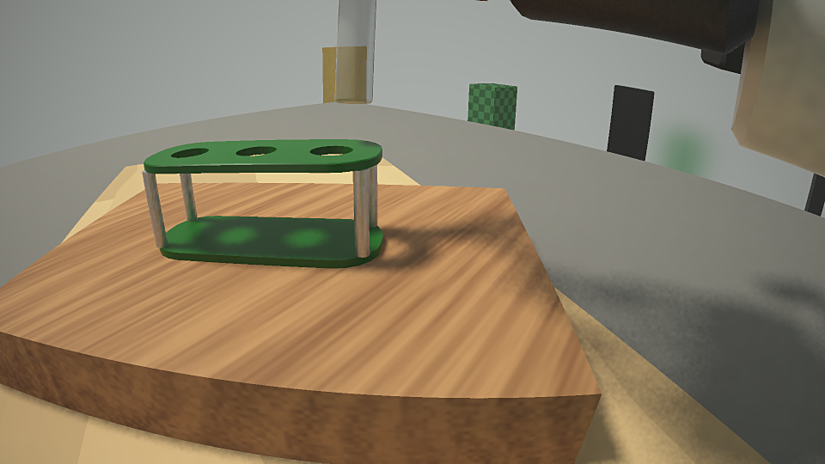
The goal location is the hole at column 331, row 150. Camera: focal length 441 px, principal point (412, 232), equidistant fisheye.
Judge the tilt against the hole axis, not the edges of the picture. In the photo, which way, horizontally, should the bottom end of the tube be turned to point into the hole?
Right
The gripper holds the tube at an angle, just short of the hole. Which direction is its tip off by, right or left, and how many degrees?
Left, 3 degrees
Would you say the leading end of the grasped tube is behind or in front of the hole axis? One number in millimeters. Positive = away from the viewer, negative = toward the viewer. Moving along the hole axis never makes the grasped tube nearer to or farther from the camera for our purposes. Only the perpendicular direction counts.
11.9
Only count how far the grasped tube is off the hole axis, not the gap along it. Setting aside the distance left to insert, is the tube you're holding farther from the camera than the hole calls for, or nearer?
Farther
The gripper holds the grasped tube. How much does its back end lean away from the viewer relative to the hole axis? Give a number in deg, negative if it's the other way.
11
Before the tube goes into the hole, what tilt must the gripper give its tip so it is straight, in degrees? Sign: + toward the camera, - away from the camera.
-11°
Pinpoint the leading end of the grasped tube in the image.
(353, 102)
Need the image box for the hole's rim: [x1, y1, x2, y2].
[310, 145, 353, 155]
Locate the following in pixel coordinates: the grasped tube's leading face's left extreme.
(336, 102)
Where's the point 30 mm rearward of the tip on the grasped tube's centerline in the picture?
(356, 23)
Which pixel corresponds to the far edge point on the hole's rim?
(331, 145)
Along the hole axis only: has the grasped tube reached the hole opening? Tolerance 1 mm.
no
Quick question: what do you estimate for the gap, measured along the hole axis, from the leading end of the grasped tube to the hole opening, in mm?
15.1 mm
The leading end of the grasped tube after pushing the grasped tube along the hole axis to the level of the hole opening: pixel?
(354, 142)
